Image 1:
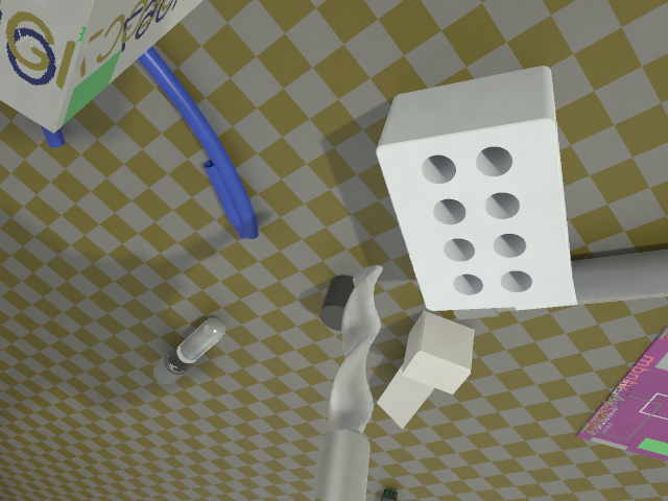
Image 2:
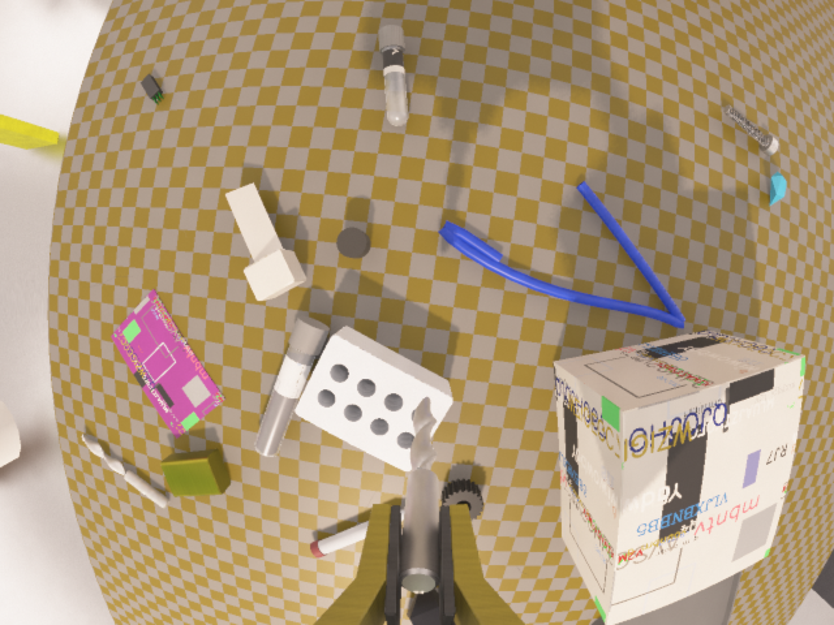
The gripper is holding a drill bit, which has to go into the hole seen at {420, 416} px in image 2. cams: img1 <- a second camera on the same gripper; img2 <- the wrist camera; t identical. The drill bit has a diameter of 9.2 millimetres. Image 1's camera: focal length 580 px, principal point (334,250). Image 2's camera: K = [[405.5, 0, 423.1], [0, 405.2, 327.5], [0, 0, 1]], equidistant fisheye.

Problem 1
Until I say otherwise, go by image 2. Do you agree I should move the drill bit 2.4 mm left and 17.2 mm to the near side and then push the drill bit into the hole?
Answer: Not yet. That move goes the wrong way. Swing the drill bit's tail end 7.6° to the near side, pivoting on its leading end. Move the drill bit 2.4 mm left and 17.2 mm to the far side. Then push it straight in.
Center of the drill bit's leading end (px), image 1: (367,274)
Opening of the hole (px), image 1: (438,169)
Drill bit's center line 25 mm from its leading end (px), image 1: (358,346)
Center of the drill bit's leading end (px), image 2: (425,406)
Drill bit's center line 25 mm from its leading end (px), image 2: (424,438)
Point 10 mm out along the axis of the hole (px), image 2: (420,423)
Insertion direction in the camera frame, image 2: [-0.01, -0.14, 0.99]
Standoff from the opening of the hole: 34.3 mm
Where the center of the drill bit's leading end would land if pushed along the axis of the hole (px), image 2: (424,383)
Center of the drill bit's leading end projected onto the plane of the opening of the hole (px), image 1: (389,195)
